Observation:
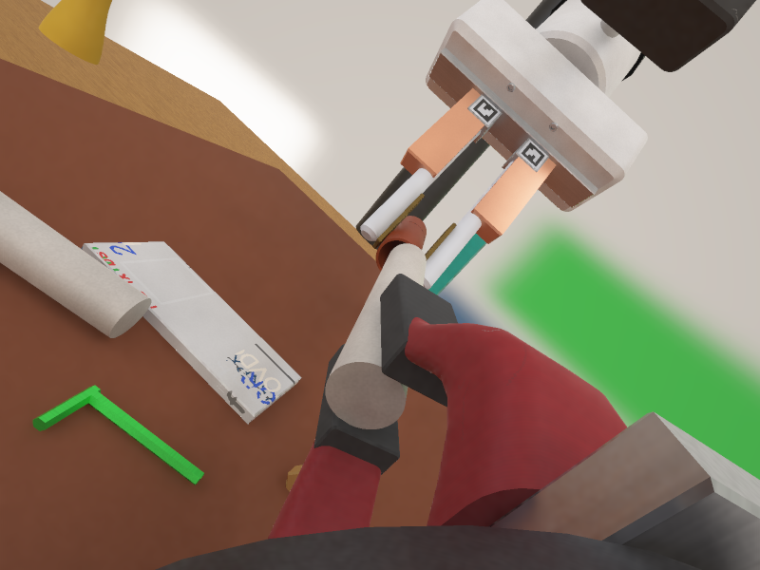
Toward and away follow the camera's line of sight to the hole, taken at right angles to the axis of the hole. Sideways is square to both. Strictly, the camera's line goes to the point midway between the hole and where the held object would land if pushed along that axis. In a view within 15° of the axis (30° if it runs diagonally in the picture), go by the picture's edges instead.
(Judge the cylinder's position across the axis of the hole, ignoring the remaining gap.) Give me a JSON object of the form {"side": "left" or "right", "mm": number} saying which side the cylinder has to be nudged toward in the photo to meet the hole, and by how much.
{"side": "left", "mm": 4.9}

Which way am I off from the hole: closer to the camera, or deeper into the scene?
Closer to the camera.

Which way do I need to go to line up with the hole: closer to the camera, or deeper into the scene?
Deeper into the scene.

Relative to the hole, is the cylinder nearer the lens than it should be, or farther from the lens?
Nearer
